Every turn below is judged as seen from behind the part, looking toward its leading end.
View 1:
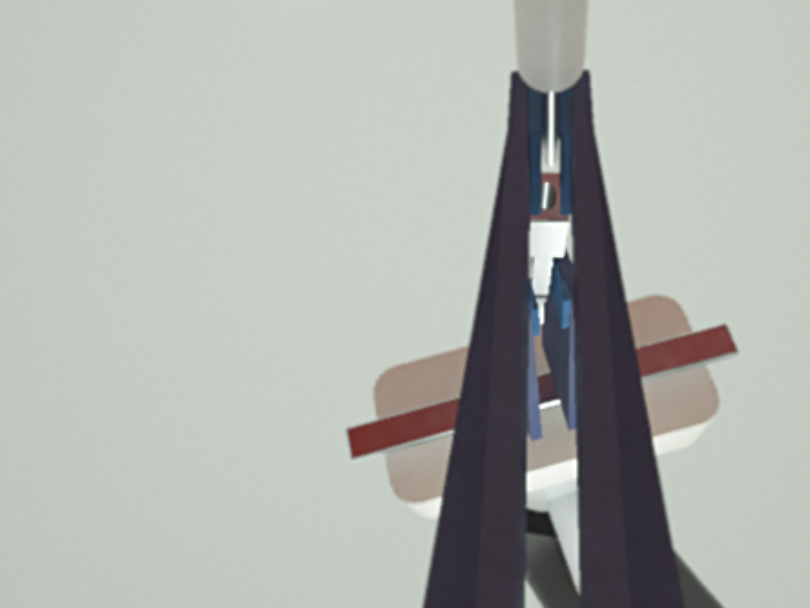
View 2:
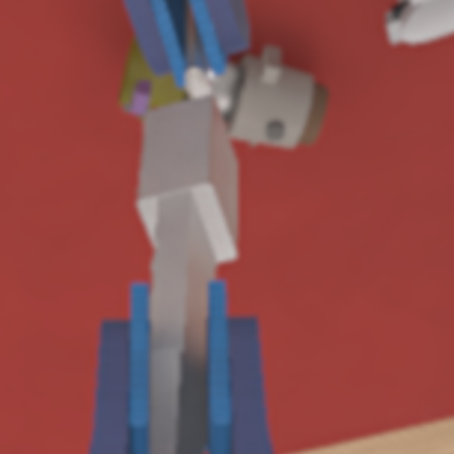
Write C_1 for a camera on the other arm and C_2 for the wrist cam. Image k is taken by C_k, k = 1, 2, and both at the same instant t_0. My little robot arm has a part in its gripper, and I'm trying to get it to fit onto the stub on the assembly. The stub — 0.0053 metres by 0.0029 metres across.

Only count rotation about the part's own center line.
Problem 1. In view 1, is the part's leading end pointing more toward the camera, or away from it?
Toward
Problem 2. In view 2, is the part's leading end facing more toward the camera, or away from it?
Away
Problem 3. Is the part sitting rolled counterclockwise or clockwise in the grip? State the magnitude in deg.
Counterclockwise, 16°
